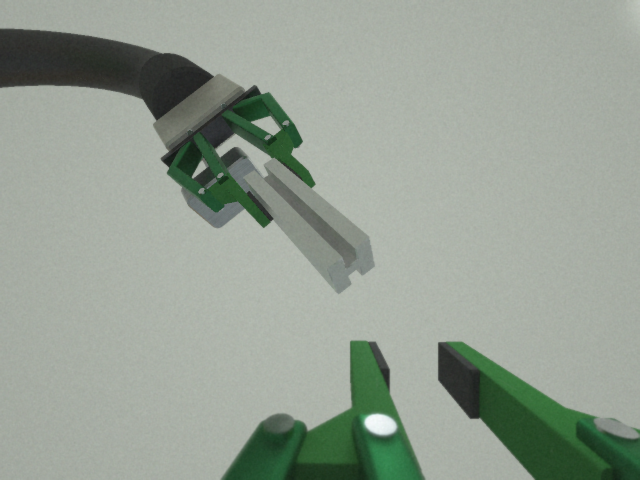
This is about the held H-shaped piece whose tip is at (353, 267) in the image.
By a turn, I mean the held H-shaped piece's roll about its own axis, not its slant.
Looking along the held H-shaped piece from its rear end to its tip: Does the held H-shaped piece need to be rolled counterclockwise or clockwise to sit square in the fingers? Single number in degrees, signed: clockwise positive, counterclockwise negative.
8
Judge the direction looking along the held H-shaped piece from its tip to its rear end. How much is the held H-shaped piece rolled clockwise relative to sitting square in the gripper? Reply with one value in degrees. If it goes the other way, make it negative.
8
